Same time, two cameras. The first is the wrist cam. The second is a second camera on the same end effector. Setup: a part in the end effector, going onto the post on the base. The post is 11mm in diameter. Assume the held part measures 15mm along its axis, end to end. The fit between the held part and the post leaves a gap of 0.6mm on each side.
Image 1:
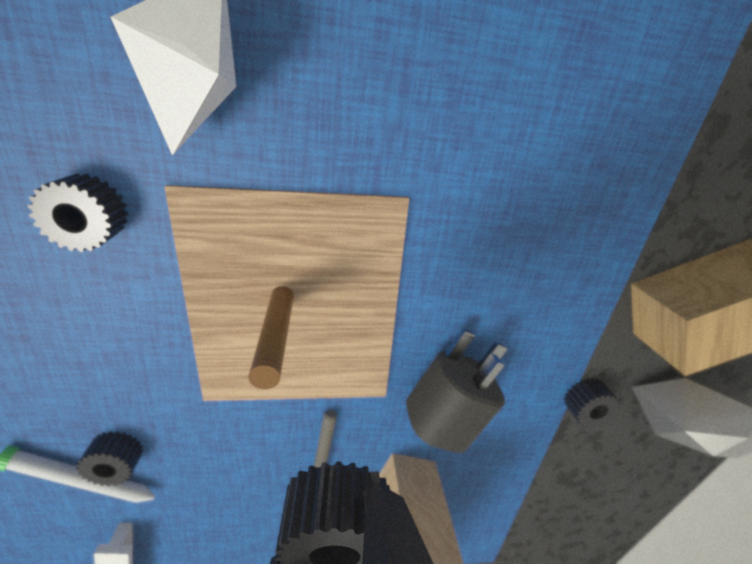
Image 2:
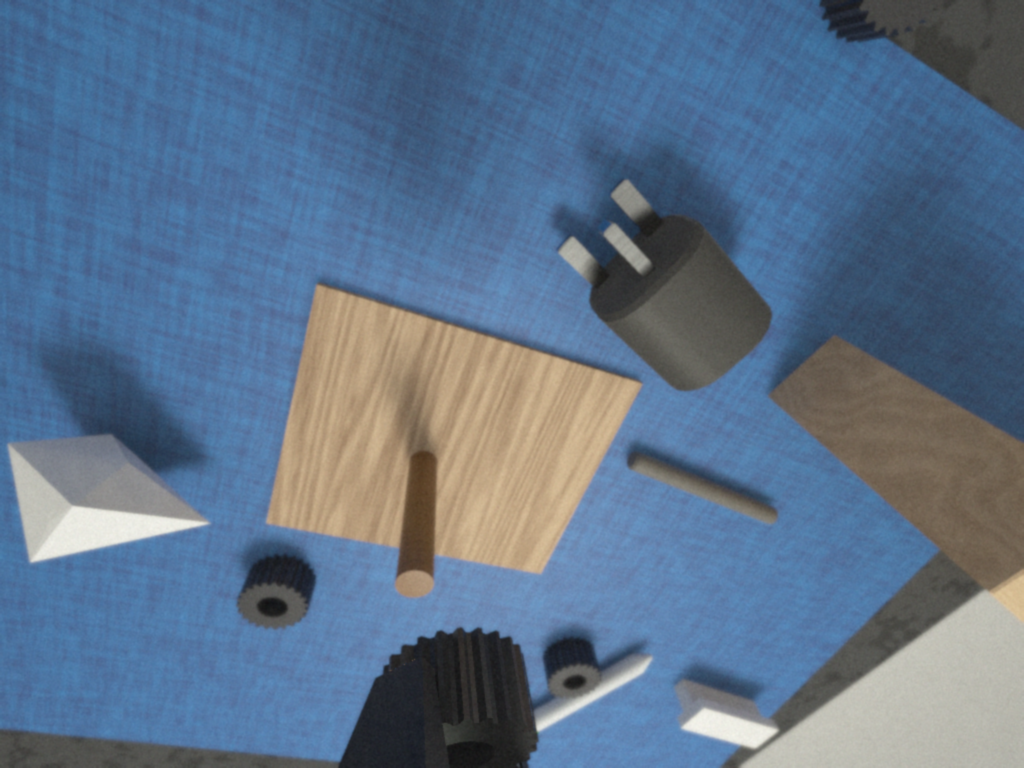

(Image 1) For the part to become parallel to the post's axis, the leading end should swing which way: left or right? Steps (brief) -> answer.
Leading end at (338, 491)
10 mm back along its center line: (336, 532)
If it were straight, that would be at (339, 530)
The difference has a component of 3.0 px left
At about 4.06 px/mm, that's 3.0 / 4.06 = 0.7 mm
Its tail end leans asin(0.7 / 10) = 4° that way, so its leading end points right
=> Left
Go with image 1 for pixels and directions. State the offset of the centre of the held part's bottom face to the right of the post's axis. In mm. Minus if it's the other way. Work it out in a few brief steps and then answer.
Leading end at (338, 491), post at (264, 377)
Gap along the axis ≈ 41.0 mm
Pushed straight on, it lands at (336, 383)
Its miss has a component of 72.5 px right
Scale that way ≈ 2.84 px/mm
Offset = 72.5 / 2.84 = 25.5 mm
=> 25.5
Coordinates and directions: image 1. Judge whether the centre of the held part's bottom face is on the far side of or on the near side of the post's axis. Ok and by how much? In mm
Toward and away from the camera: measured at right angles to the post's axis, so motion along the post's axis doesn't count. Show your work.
Image 1: leading end at (338, 491), post at (264, 377)
Image 2: leading end at (454, 667), post at (414, 584)
Let g be the gap along the axis, d the offset away from image 1's camera, and s the offset to the right in image 1
s ≈ 25.6 mm
In image 1 it looks 26.1 mm out along the axis: 0.68 g + 0.73 d - 0.1 s = 26.1
In image 2 it looks 8.9 mm across the axis (right is positive): 0.95 d + 0.3 s = 8.9
Solving: g = 40.8 mm, d = 1.3 mm
=> 1.3 mm to the far side
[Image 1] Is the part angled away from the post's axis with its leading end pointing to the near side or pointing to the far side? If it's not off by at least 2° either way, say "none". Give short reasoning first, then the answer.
Leading end at (338, 491)
10 mm back along its center line: (336, 532)
If it were straight, that would be at (339, 530)
The difference has a component of 2.2 px to the far side
At about 2.43 px/mm, that's 2.2 / 2.43 = 0.9 mm
Its tail end leans asin(0.9 / 10) = 5° that way, so its leading end points to the near side
=> Near side
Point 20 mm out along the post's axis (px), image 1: (254, 423)
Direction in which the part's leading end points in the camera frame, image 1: [-0.02, -0.54, 0.84]
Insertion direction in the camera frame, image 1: [-0.11, -0.46, 0.88]
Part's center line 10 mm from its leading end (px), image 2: (458, 723)
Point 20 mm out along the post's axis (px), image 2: (409, 648)
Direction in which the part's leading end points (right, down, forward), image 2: [-0.16, -0.55, 0.82]
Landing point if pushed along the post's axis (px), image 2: (452, 521)
